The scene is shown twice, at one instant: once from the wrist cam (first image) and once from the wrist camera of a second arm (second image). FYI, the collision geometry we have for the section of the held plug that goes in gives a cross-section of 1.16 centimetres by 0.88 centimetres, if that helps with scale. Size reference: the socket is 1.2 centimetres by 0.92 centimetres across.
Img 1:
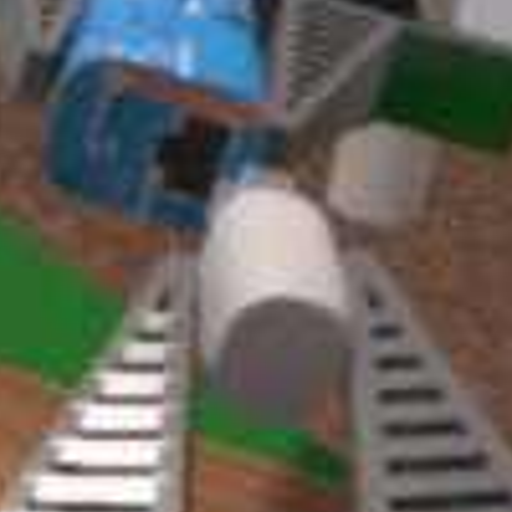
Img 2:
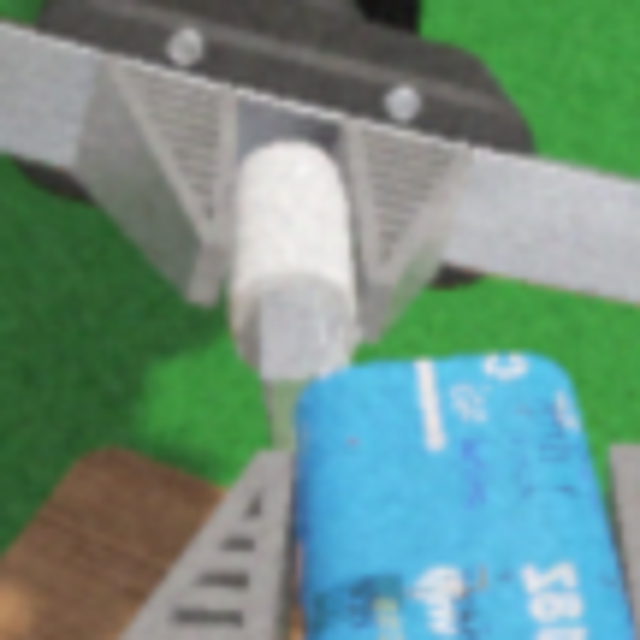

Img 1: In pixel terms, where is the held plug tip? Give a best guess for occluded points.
[254, 207]

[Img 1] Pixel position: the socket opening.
[196, 158]

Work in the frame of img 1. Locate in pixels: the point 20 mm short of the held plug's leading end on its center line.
[265, 275]

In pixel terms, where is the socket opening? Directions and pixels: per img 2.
[378, 442]

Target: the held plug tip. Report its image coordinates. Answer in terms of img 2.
[297, 416]

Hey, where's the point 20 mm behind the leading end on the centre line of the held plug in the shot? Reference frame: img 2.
[292, 298]

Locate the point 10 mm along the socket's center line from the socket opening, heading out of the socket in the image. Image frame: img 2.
[372, 380]

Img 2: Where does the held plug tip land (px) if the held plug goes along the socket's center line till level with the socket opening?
[299, 459]

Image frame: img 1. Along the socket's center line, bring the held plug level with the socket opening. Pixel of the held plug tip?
[252, 185]

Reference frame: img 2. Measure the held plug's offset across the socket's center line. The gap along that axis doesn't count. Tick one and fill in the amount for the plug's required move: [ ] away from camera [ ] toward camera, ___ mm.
Toward camera, 2 mm

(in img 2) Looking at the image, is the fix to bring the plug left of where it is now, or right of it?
The fix is to bring it right.

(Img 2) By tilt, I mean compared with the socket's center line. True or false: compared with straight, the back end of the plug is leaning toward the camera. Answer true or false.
true

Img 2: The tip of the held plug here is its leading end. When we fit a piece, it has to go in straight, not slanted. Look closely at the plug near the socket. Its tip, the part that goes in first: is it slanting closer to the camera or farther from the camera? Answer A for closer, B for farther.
B

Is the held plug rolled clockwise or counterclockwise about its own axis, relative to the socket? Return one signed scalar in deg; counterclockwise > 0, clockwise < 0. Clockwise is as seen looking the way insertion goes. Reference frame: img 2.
-2.5

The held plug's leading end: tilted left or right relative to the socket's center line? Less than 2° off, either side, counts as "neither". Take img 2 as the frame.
neither

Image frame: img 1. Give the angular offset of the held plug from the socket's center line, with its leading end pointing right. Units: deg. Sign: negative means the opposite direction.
-1.0

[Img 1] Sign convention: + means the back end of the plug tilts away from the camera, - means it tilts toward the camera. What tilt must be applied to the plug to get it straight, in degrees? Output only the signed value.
+2.2
